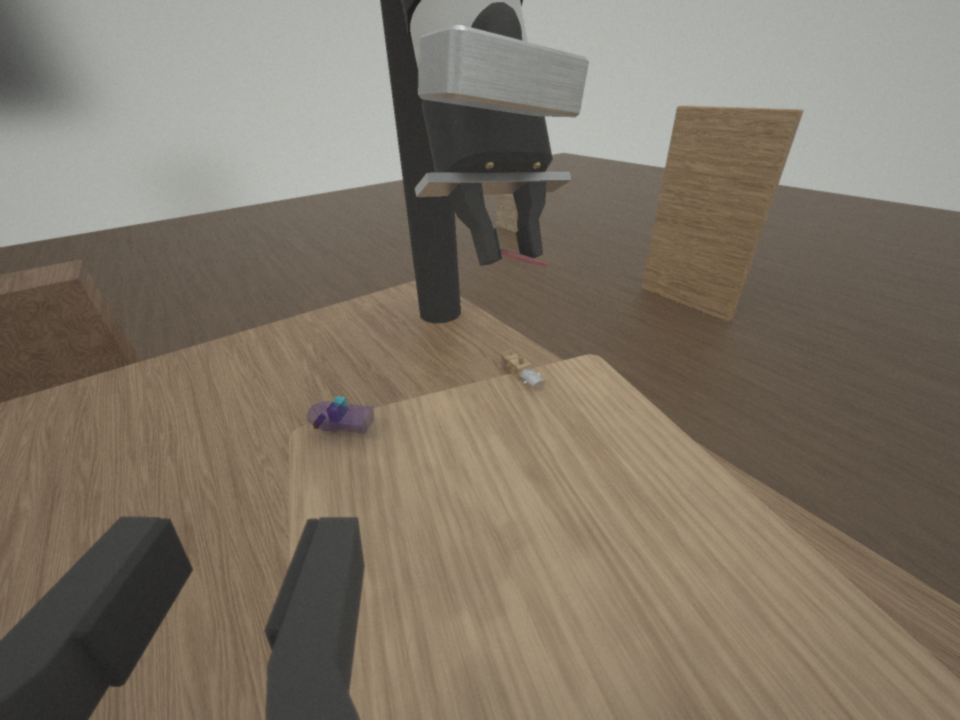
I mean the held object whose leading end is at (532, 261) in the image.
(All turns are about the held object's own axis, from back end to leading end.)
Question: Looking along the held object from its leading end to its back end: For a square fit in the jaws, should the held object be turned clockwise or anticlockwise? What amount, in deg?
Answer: anticlockwise, 16 deg
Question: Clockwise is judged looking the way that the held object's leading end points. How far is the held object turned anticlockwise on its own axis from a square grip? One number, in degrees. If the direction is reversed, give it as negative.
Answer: 16
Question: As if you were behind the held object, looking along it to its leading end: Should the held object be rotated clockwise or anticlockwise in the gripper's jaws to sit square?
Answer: clockwise
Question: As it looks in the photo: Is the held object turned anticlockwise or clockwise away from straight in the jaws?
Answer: clockwise
